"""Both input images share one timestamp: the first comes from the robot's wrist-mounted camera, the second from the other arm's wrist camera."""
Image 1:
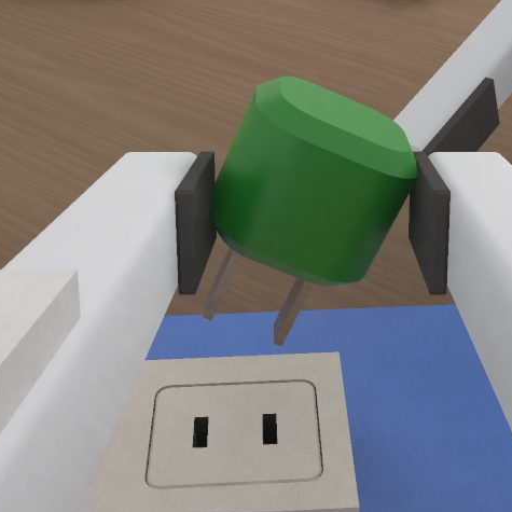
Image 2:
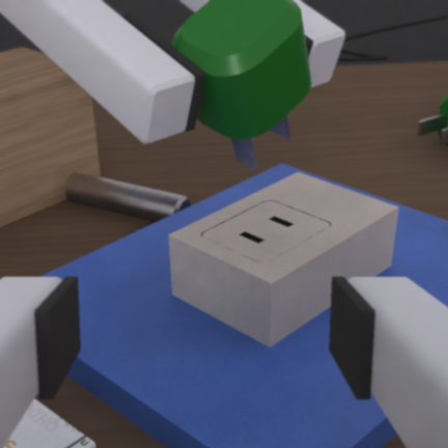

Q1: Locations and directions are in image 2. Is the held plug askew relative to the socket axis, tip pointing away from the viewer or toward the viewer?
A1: Away
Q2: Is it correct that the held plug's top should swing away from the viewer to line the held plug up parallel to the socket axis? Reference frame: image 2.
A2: Yes
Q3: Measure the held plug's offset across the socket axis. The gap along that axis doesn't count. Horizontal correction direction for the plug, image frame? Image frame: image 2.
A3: right
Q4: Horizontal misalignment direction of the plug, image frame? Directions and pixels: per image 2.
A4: left
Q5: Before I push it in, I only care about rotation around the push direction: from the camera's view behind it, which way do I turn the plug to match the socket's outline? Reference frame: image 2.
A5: Counterclockwise
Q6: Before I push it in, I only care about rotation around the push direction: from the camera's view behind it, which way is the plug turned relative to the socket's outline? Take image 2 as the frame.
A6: Clockwise
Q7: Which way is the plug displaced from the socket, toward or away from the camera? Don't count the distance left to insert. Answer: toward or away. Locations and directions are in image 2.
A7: toward
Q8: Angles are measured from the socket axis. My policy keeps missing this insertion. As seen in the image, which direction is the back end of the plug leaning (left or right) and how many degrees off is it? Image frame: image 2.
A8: Left, 10 degrees
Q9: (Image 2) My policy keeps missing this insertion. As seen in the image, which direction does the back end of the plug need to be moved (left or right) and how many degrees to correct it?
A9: Right, 10 degrees
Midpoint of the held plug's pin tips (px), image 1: (242, 324)
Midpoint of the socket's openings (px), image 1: (235, 430)
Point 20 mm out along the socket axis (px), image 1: (229, 348)
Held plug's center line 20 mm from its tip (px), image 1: (290, 226)
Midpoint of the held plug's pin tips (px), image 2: (264, 149)
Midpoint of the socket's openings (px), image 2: (266, 229)
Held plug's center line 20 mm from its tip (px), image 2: (250, 91)
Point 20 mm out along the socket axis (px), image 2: (268, 163)
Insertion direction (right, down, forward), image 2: [0.03, 0.82, 0.57]
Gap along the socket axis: 24.9 mm
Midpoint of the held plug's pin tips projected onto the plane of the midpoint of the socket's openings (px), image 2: (262, 233)
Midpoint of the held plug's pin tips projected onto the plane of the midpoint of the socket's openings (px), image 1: (248, 427)
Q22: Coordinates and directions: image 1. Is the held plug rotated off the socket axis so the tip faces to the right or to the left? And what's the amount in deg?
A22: 25° left
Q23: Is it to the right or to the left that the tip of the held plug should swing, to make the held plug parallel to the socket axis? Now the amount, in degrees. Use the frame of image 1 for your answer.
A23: 25° right
